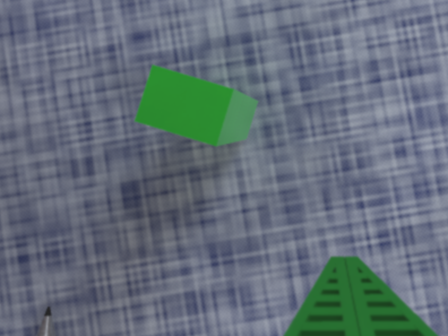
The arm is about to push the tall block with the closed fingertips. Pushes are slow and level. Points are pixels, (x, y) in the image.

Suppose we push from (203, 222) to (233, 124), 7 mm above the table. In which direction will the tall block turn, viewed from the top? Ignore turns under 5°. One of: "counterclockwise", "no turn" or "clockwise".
counterclockwise
